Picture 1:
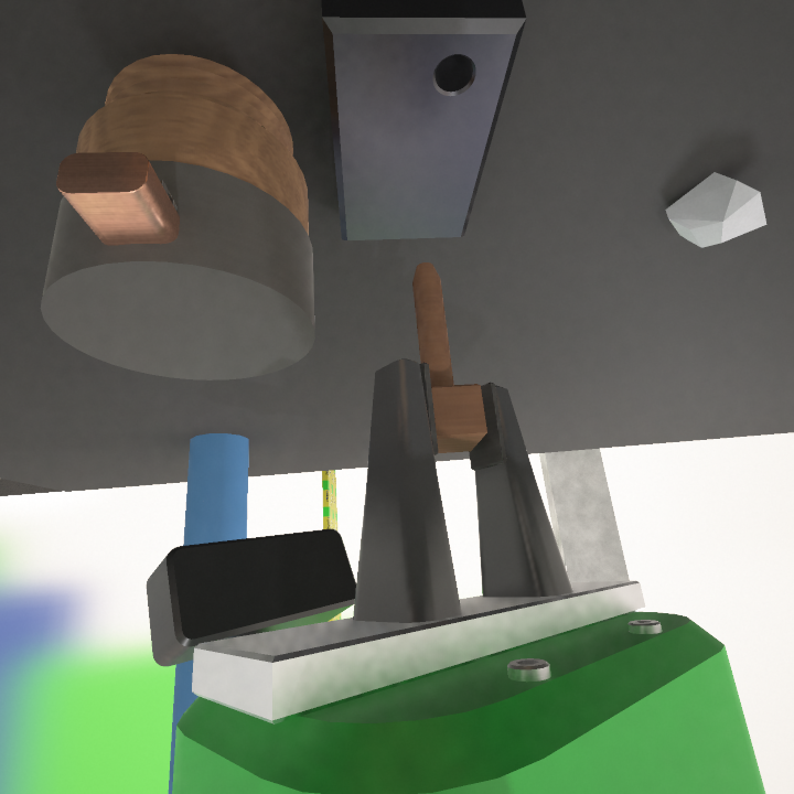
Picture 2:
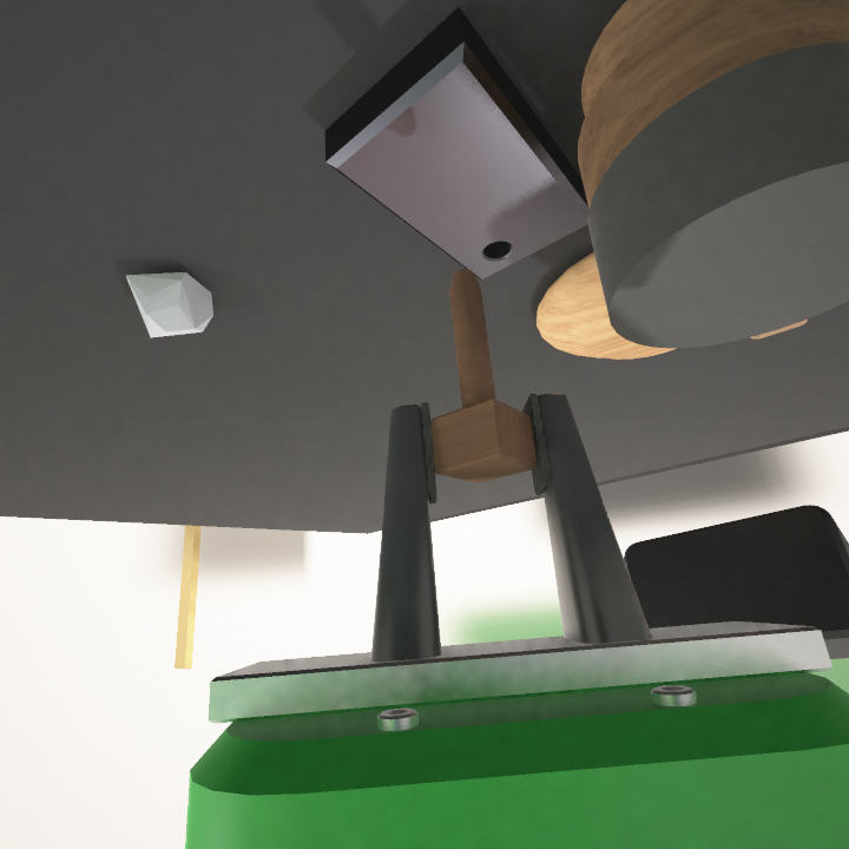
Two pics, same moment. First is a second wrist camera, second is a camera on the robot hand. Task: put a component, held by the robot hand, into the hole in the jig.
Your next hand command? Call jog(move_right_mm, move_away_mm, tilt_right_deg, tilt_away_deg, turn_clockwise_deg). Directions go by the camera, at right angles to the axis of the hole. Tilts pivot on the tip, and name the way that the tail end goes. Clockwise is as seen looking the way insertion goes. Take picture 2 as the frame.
jog(8.7, 26.8, 0, 0, 0)

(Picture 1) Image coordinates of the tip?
[424, 267]

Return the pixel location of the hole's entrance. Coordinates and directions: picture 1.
[454, 76]

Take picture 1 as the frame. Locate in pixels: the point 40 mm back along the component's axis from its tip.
[444, 434]

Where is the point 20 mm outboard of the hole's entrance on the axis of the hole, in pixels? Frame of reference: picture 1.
[467, 155]

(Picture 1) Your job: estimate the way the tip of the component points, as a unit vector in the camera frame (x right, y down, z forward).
[-0.08, -0.94, 0.33]

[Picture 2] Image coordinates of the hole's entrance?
[497, 251]

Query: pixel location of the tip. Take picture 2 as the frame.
[463, 274]

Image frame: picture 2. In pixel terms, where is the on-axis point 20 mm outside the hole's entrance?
[507, 315]

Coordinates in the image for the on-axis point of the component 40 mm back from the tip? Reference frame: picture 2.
[485, 458]

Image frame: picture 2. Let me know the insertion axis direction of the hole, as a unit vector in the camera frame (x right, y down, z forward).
[-0.08, -0.94, 0.33]

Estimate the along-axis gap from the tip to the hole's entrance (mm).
24 mm

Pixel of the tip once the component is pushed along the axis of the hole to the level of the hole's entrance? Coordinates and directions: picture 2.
[451, 184]

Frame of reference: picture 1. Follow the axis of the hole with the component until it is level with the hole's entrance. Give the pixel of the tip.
[415, 184]
